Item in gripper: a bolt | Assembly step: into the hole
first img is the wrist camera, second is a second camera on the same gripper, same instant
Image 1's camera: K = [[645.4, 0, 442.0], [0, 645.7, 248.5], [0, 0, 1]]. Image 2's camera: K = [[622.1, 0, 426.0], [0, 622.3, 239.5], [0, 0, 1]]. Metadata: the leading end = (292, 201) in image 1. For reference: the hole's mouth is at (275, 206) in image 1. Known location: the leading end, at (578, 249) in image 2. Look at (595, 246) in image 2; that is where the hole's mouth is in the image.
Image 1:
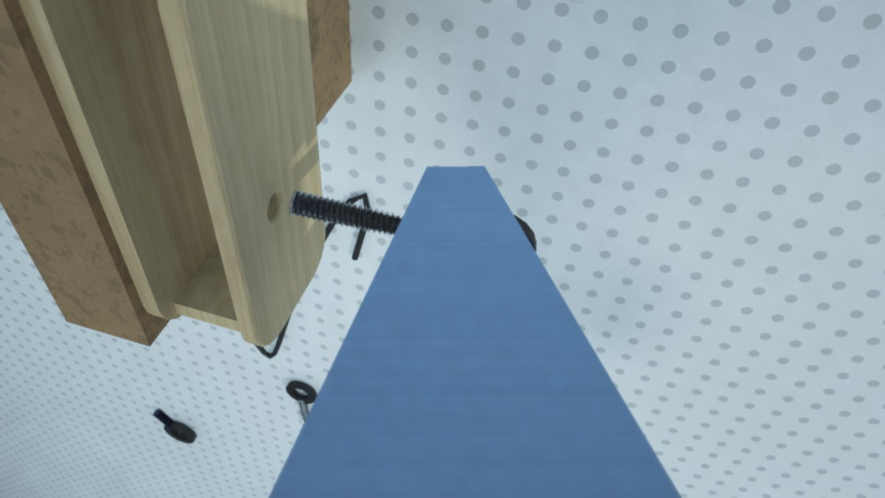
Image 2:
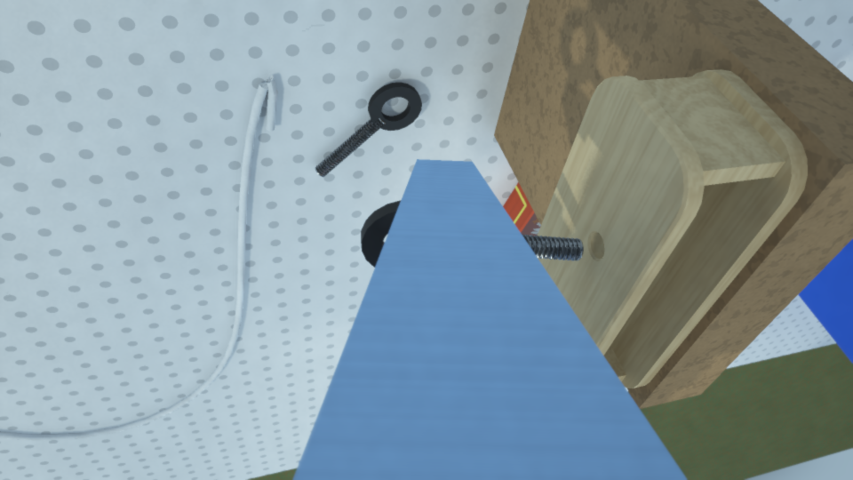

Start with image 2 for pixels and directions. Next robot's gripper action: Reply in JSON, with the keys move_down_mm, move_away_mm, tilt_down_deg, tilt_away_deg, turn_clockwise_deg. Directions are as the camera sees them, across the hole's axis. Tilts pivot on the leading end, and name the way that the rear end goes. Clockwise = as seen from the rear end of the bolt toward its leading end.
{"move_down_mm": -0.2, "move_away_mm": -1.4, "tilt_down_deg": 11, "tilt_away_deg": 1, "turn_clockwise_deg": 0}
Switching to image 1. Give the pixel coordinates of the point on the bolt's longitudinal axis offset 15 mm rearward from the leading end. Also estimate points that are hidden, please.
(390, 224)
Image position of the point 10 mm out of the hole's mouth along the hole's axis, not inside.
(337, 222)
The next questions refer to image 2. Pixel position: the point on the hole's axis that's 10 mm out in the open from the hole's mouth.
(543, 254)
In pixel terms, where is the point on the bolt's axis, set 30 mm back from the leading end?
(408, 238)
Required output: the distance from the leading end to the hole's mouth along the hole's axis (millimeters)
2.7 mm
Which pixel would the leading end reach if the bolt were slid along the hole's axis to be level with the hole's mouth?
(592, 247)
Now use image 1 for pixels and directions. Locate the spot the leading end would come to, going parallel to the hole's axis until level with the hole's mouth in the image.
(276, 197)
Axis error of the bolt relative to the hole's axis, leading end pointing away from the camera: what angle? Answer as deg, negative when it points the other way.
-11.2
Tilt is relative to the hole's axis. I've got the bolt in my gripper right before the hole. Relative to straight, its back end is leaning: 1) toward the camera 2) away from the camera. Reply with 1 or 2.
2
